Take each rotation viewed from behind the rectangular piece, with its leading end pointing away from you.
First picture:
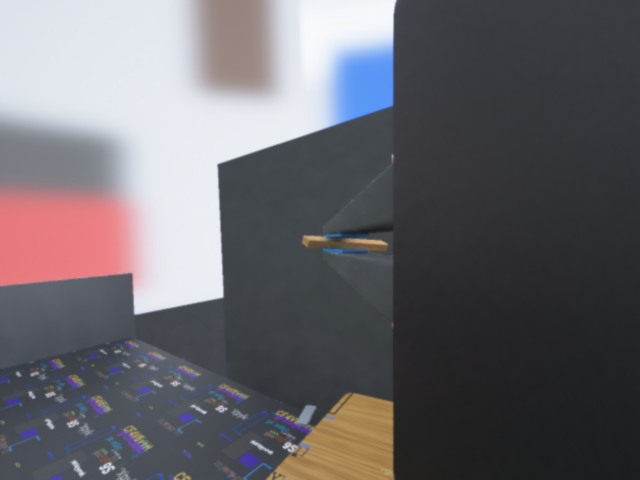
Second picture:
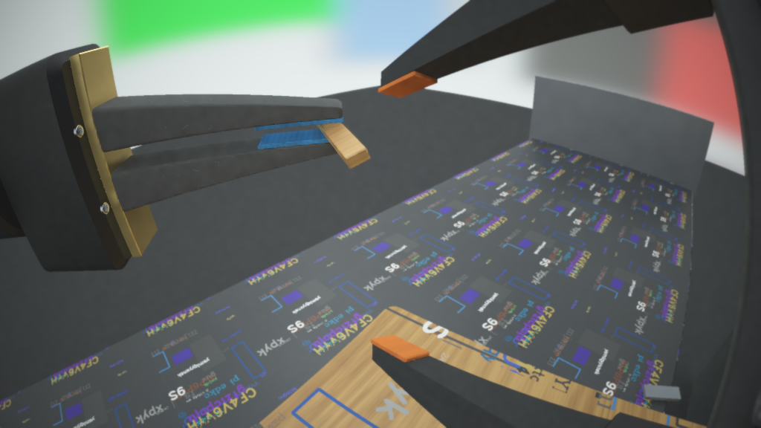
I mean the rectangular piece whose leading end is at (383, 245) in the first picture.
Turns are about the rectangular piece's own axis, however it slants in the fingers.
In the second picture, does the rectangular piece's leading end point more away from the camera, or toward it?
Toward
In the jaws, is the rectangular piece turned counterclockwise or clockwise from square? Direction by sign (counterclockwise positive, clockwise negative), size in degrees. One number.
-19
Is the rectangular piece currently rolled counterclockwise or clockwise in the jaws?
Clockwise
